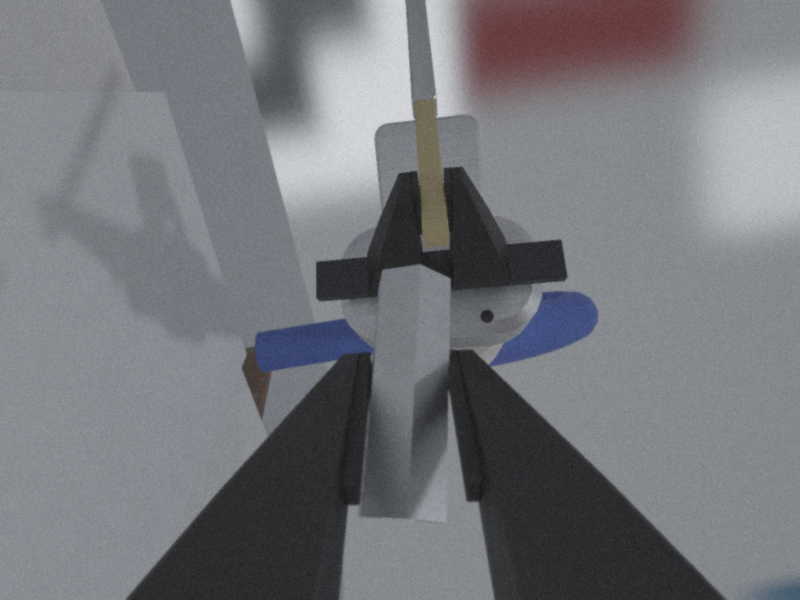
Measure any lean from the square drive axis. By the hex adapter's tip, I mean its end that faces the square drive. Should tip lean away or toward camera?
away
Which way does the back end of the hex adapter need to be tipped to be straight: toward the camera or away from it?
The back end needs to be tipped toward the camera.
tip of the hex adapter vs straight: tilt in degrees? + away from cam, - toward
-8.3°
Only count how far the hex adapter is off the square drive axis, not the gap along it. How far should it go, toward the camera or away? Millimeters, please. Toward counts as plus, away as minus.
-16 mm
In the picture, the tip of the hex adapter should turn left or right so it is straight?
left
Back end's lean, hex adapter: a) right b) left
b
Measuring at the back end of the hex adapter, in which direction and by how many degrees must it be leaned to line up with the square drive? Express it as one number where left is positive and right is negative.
-5.6°
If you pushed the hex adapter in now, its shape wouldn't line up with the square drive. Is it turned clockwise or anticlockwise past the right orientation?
It's turned clockwise past it.
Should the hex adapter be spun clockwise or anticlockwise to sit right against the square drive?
anticlockwise
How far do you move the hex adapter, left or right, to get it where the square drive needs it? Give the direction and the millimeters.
5 mm right
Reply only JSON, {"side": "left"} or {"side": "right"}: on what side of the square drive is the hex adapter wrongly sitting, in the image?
{"side": "left"}
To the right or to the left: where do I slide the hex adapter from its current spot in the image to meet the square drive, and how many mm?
To the right, 5 mm
